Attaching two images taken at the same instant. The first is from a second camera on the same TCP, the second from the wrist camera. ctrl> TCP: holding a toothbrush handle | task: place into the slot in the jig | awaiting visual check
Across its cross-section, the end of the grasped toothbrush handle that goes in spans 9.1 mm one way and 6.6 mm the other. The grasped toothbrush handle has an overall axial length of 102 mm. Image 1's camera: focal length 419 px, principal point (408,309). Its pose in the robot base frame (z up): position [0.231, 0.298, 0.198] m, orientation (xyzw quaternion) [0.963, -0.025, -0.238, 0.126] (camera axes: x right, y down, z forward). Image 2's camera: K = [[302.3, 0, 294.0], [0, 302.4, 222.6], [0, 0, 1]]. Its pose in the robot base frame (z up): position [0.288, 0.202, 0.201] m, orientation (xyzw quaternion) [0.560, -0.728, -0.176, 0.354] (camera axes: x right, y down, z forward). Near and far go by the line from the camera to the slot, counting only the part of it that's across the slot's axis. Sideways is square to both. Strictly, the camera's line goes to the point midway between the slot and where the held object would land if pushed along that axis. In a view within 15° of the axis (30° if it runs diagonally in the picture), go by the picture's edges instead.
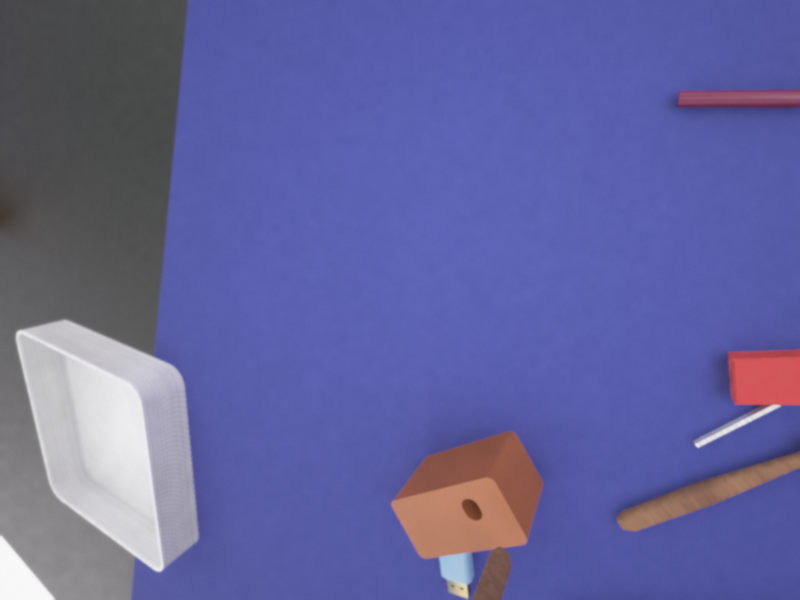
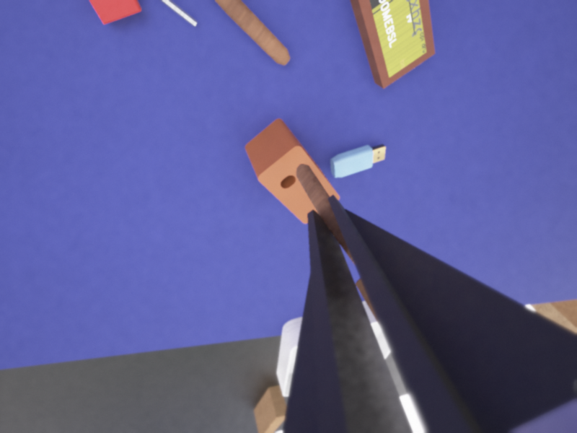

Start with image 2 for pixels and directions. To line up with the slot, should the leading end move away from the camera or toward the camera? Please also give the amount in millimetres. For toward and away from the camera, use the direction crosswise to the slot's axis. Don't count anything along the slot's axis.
13.6 mm away

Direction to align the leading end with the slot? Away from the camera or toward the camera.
away

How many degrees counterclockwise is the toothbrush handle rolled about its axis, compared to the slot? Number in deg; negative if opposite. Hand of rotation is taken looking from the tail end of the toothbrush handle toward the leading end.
16

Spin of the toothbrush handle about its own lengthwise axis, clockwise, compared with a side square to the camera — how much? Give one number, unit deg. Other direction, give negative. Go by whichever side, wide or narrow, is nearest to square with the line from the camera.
-22

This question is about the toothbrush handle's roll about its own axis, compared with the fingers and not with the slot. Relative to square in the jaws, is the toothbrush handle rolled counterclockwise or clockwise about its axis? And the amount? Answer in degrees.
16° counterclockwise
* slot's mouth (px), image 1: (471,509)
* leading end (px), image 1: (503,552)
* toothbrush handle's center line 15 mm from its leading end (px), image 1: (492,584)
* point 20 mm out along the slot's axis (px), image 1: (455,544)
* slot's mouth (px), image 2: (288,181)
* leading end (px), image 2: (300,167)
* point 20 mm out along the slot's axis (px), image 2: (298,201)
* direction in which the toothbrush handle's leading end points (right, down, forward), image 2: [-0.32, -0.65, 0.69]
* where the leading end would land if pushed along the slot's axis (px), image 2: (293,157)
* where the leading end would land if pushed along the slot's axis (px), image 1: (510,531)
